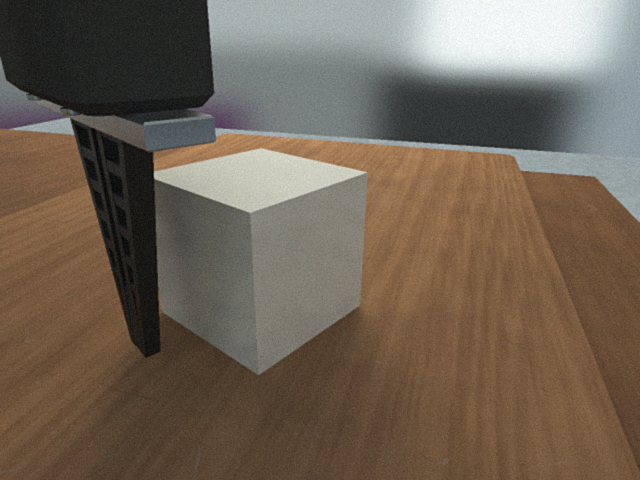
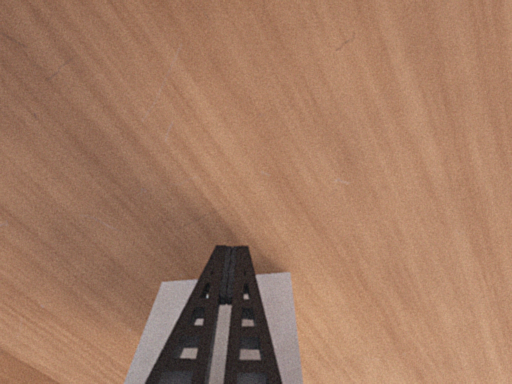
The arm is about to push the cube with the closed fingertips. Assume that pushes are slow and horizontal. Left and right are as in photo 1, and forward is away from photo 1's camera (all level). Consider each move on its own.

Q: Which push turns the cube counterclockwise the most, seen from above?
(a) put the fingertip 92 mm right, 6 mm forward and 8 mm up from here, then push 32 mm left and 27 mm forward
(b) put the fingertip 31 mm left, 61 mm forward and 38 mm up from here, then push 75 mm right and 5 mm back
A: (a)

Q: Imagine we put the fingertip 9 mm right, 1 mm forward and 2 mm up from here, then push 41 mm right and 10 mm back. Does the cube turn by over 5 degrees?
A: Yes

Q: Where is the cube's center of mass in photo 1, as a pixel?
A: (259, 245)

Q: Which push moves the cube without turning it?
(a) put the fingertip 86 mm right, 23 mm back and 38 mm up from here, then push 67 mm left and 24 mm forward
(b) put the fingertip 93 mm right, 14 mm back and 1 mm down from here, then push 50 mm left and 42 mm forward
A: (b)

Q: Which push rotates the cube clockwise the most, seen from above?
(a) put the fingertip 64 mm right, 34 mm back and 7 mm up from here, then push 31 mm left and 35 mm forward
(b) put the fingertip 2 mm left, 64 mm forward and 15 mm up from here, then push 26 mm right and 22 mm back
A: (a)
